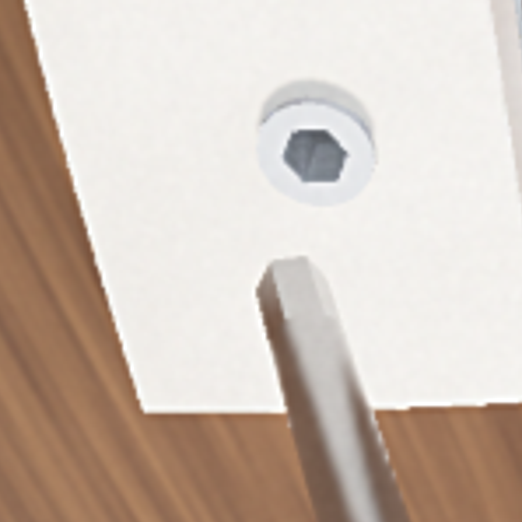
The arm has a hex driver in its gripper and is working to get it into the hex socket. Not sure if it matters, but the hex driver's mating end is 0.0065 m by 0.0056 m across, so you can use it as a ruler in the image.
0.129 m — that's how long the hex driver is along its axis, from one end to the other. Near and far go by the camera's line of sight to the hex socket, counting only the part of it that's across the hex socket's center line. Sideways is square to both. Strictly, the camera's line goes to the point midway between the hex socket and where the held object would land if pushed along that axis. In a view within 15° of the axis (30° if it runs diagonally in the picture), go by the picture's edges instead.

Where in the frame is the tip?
(290, 282)
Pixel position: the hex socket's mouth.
(314, 156)
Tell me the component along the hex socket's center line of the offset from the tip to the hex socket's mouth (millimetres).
18.4
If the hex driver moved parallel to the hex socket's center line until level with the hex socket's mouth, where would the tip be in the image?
(326, 175)
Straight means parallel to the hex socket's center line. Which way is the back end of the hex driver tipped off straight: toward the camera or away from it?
The back end is tipped toward the camera.
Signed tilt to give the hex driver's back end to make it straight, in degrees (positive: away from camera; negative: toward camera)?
+9°
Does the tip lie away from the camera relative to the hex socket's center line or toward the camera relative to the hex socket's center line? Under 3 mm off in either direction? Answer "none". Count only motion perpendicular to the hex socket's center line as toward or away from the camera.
none
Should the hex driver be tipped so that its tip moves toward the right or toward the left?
Its tip should move toward the right.
